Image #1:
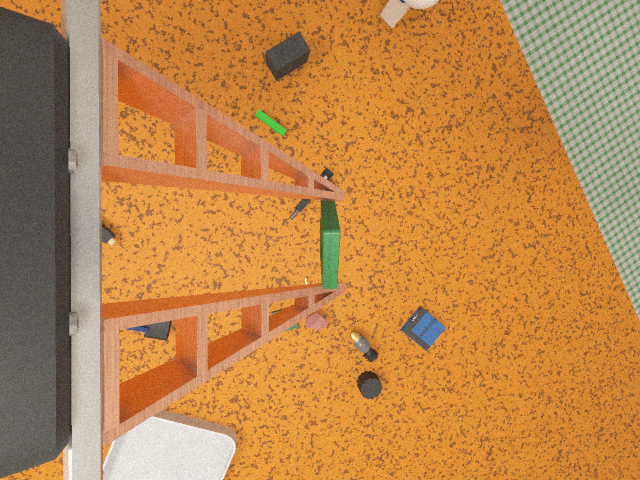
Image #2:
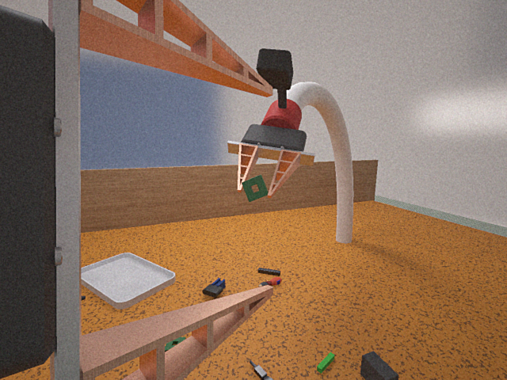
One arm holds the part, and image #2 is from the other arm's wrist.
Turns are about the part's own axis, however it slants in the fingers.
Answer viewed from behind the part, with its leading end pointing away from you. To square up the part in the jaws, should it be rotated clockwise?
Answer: No
